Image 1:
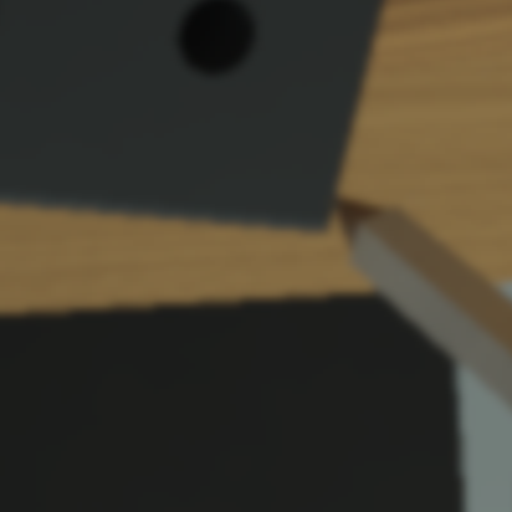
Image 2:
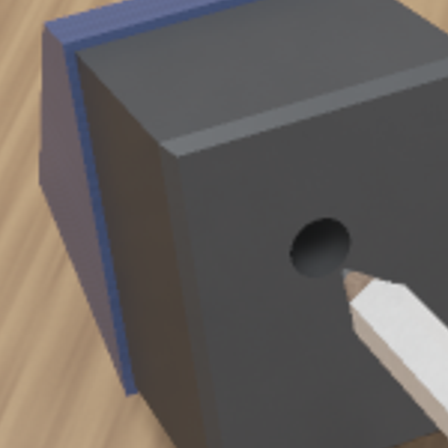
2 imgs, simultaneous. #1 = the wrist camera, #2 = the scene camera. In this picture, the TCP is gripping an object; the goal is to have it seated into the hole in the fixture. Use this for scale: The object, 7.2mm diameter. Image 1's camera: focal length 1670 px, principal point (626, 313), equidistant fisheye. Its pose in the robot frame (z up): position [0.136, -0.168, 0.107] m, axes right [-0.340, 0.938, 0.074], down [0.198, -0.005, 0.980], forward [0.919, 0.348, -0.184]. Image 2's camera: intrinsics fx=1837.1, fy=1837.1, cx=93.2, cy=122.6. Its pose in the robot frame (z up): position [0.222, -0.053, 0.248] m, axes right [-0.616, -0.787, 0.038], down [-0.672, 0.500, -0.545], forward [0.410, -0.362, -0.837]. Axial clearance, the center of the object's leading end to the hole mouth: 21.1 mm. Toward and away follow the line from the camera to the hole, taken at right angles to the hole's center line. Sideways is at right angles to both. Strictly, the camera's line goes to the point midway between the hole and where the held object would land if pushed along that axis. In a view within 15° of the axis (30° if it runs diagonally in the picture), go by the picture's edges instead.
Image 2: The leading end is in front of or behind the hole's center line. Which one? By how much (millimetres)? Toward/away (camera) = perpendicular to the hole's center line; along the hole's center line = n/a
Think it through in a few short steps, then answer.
Image 2: leading end at (344, 271), hole at (320, 248)
Image 1: leading end at (334, 199), hole at (216, 35)
Let g be the gap along the axis, d the offset away from image 2's camera, and s the offset to the right in image 2
s ≈ 0.1 mm
In image 2 it looks 3.8 mm out along the axis: 0.59 g + 0.81 d = 3.8
In image 1 it looks 16.9 mm out along the axis: 0.42 g - 0.75 d - 0.51 s = 16.9
Solving: g = 21.2 mm, d = -10.7 mm
Answer: 10.7 mm in front
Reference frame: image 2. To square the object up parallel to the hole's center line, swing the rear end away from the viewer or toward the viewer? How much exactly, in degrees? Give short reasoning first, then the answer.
If it were straight, the object would be seen about 37° from end-on
It's seen about 33° from end-on
Its rear end leans 37 - 33 = 4° toward the viewer, so its leading end points away from the viewer
Answer: 4° away
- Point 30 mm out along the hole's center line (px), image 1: (343, 122)
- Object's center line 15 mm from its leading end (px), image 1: (415, 269)
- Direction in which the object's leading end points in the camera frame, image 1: [-0.58, -0.43, 0.69]
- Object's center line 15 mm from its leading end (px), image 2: (398, 329)
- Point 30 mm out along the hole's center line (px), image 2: (434, 363)
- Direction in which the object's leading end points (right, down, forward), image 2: [-0.25, -0.33, 0.91]
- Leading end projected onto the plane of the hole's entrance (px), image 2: (270, 196)
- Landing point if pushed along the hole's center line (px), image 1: (248, 131)
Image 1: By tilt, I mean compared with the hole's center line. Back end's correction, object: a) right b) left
b
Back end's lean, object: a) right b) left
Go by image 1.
a
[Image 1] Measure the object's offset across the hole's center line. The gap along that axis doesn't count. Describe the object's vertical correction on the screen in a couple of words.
Move it up
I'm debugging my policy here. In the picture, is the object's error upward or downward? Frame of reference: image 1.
Downward
